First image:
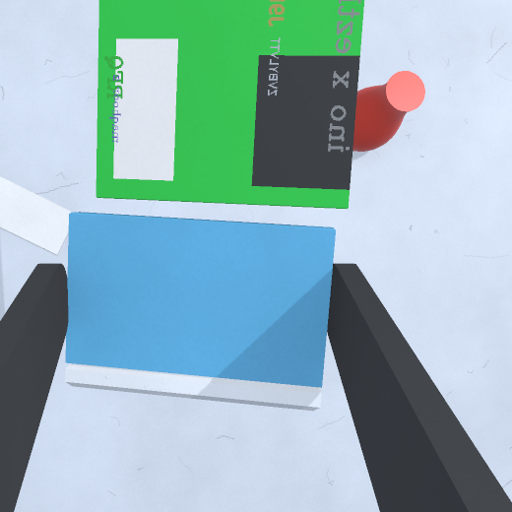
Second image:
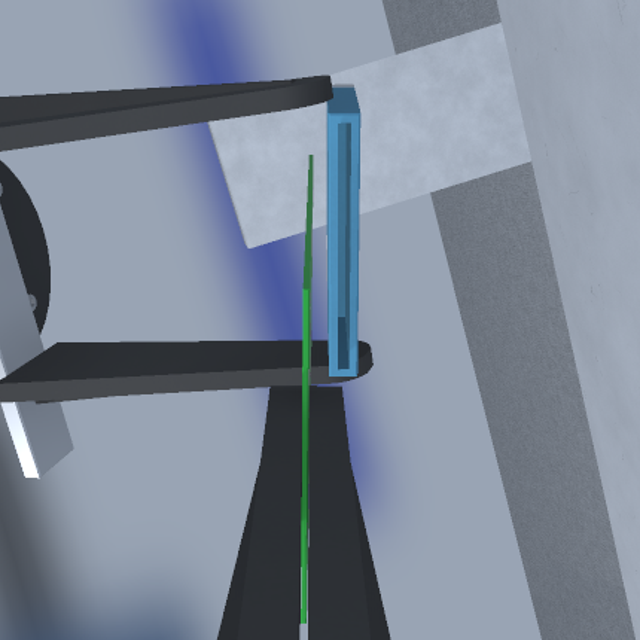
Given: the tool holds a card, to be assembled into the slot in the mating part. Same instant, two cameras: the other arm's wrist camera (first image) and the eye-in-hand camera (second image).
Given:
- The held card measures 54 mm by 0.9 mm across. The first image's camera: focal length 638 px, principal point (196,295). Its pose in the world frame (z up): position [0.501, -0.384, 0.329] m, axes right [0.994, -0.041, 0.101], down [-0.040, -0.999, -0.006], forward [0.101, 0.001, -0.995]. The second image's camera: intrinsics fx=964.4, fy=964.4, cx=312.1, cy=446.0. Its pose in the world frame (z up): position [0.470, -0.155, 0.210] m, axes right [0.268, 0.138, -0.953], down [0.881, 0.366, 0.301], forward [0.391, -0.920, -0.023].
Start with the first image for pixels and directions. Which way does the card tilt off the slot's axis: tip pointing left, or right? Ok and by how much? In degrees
right, 0.8°

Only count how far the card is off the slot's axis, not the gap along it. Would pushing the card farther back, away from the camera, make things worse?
No

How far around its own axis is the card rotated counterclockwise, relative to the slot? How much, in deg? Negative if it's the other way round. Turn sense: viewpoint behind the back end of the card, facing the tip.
-1.2
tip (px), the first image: (218,203)
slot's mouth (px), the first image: (200,219)
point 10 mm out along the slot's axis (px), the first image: (203,174)
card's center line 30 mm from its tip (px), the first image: (225,55)
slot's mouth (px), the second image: (344,253)
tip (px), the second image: (310,280)
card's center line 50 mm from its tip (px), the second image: (307,370)
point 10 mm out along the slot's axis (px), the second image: (345,268)
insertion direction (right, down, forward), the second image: [0.00, -0.48, 0.88]
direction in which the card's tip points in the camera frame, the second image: [0.01, -0.47, 0.88]
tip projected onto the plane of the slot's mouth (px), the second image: (310,274)
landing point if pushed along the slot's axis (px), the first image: (217,222)
